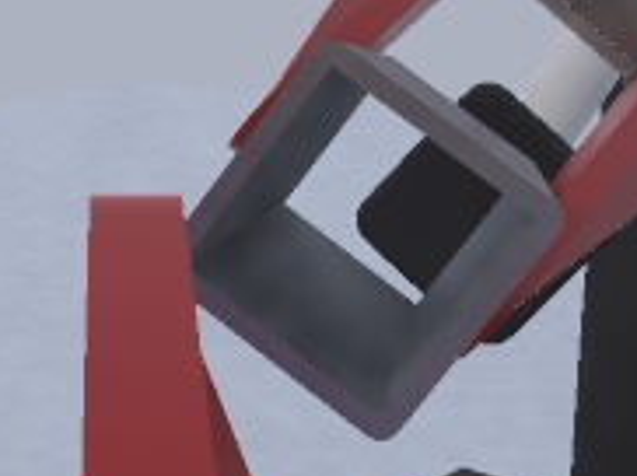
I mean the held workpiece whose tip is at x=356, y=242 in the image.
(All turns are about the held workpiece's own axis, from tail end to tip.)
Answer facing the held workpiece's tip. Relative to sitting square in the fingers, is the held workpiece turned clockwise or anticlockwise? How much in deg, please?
Anticlockwise, 5°
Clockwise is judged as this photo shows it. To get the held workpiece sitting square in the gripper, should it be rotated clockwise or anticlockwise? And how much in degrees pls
Clockwise, 5°
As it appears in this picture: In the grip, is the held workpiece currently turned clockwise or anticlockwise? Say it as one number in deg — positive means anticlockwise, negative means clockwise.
5
